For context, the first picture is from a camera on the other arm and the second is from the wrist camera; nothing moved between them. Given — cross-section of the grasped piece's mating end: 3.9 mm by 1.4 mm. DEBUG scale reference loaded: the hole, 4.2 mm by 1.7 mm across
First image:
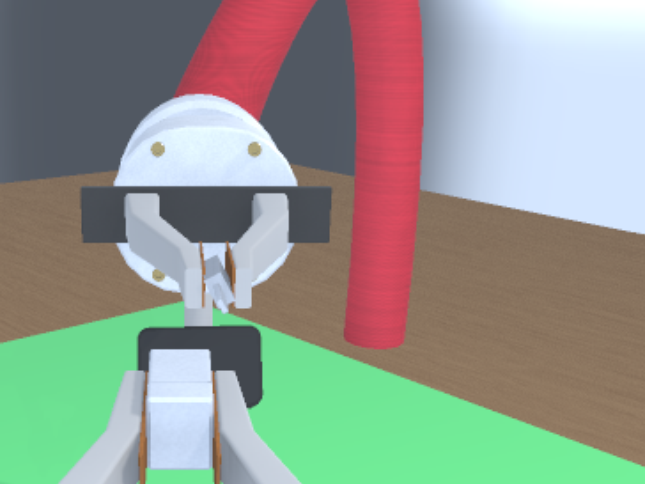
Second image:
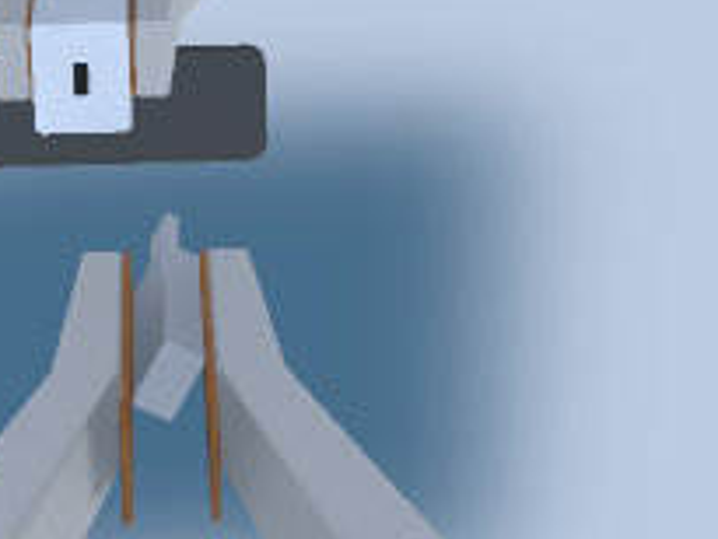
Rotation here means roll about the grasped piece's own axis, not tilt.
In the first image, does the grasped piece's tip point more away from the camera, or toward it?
Toward

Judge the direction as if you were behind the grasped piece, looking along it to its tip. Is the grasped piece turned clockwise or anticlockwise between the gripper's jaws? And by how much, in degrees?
28 deg clockwise
